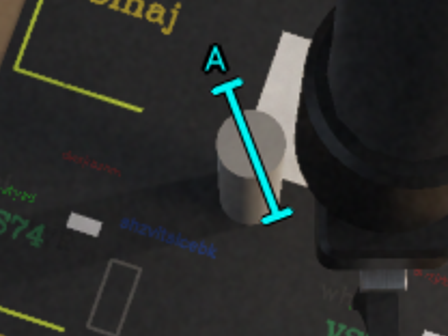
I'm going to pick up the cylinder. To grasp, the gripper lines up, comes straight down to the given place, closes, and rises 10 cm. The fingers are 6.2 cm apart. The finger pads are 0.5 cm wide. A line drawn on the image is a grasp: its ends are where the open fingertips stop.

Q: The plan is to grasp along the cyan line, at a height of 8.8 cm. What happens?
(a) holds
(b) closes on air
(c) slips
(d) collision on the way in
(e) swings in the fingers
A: a
